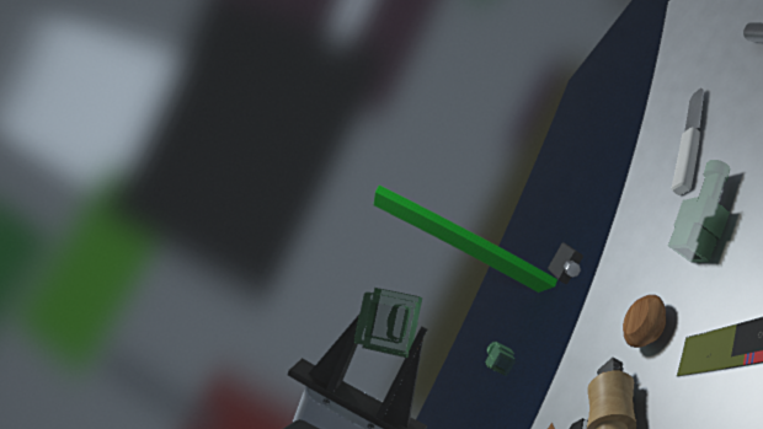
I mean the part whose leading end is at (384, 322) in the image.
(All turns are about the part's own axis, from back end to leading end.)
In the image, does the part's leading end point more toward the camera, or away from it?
Toward
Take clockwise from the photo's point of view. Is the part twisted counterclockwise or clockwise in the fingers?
Counterclockwise
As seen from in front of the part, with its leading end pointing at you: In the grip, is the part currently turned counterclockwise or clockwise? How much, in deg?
Counterclockwise, 15°
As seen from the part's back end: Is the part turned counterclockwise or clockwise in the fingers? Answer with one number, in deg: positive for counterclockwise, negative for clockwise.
-15
